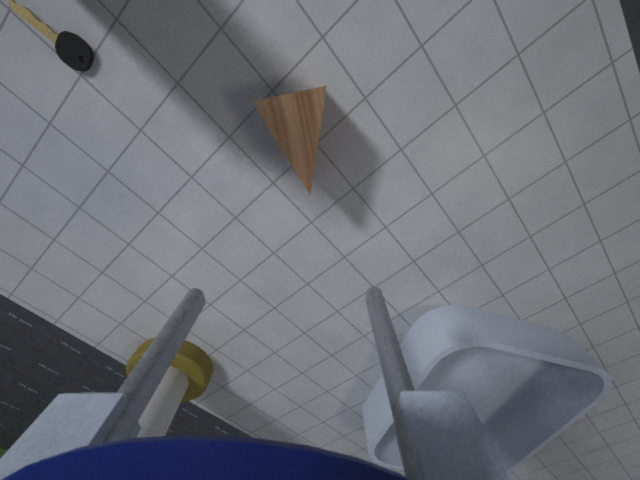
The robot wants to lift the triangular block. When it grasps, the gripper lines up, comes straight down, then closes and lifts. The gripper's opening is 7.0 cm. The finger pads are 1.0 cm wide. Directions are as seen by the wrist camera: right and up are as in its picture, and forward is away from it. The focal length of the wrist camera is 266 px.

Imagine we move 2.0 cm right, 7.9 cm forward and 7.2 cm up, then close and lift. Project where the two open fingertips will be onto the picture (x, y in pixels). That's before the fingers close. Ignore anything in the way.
(279, 176) and (374, 175)

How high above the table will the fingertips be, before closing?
2.2 cm

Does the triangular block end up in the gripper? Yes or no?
Yes

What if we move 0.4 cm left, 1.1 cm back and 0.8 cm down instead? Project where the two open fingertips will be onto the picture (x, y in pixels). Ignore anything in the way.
(183, 322) and (360, 321)

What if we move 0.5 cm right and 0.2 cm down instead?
(216, 301) and (377, 300)

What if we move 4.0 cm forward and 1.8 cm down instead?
(234, 312) and (353, 311)

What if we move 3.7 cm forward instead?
(233, 283) and (354, 282)
